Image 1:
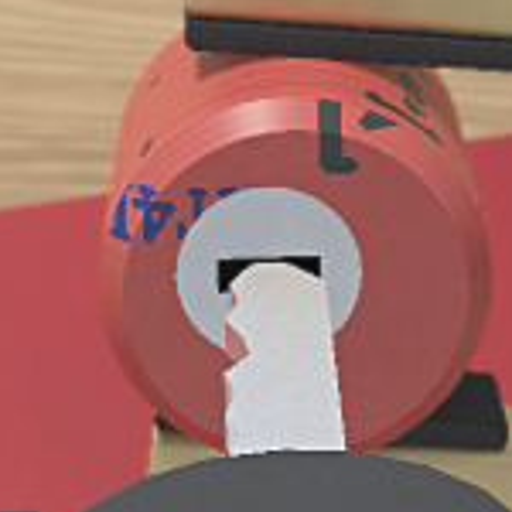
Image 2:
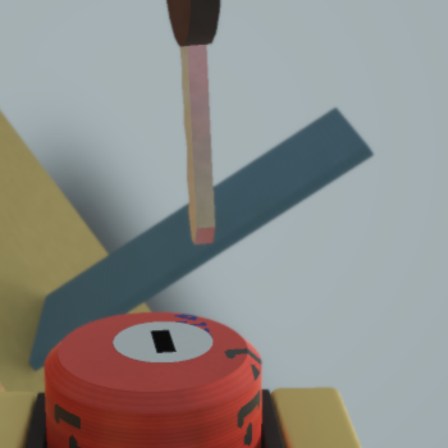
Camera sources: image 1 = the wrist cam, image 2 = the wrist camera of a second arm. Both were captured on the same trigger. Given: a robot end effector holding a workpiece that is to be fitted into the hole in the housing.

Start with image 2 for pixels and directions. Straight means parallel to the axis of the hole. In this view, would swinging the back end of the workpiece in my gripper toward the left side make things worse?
Yes

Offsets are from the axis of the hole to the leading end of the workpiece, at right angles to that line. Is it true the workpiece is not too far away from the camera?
No

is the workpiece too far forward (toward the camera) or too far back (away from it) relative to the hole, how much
too far back, 0.7 mm

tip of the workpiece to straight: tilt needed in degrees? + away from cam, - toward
-2°

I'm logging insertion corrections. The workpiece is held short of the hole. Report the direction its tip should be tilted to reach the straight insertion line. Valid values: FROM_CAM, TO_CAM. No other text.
TO_CAM

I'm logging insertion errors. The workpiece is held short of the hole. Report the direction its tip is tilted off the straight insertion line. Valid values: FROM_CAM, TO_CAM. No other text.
FROM_CAM

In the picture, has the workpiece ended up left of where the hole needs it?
No

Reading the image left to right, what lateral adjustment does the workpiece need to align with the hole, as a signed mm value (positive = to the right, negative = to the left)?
-5.2 mm
